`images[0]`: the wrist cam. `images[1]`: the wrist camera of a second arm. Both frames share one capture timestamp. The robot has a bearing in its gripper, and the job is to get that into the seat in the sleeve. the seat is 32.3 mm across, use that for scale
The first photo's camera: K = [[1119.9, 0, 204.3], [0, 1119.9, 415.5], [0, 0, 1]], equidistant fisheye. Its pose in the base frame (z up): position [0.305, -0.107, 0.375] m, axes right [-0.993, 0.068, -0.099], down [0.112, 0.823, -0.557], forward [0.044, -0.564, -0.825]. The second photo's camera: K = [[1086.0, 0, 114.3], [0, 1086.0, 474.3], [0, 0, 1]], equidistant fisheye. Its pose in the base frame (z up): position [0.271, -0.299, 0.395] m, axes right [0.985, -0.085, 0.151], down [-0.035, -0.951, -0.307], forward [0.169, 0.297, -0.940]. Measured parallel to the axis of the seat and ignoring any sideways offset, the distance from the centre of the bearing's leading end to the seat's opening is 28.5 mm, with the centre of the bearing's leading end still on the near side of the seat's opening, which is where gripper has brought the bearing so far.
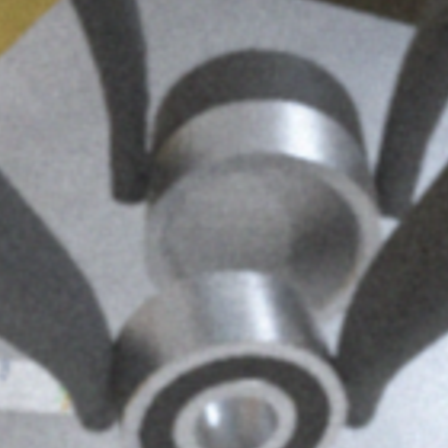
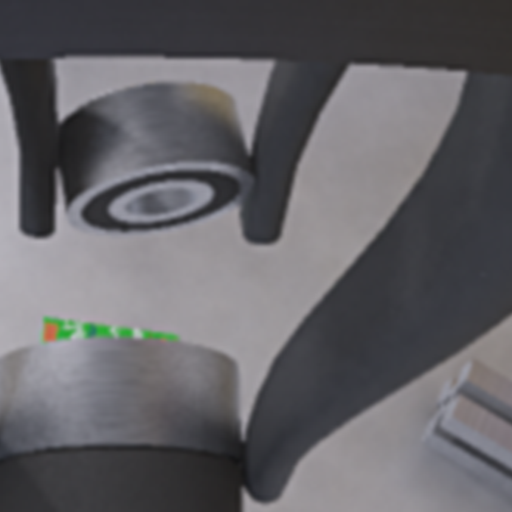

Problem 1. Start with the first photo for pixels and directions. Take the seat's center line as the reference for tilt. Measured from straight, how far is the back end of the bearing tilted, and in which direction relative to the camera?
2°, toward the camera
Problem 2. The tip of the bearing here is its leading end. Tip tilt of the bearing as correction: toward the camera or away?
As correction, the tip should be tilted 2° toward the camera.
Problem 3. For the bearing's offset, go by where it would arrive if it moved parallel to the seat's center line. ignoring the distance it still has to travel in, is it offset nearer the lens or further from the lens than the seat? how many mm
nearer the lens, 3.5 mm
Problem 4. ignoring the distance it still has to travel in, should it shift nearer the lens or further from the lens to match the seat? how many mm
further from the lens, 3.5 mm
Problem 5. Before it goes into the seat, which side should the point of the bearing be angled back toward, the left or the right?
It should be angled back toward the right.
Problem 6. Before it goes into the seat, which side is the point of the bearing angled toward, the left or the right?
It's angled toward the left.
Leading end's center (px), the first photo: (217, 357)
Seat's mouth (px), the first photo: (263, 251)
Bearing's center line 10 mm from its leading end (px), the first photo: (229, 404)
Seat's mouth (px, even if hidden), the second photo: (114, 373)
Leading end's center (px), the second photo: (161, 202)
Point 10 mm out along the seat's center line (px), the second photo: (113, 313)
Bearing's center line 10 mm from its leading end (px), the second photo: (150, 147)
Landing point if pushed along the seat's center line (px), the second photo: (164, 368)
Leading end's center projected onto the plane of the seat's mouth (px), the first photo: (216, 235)
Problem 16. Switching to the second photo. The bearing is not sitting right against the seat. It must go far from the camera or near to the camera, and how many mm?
Far from the camera, by 2.6 mm.
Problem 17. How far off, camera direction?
2.6 mm too close to the camera.
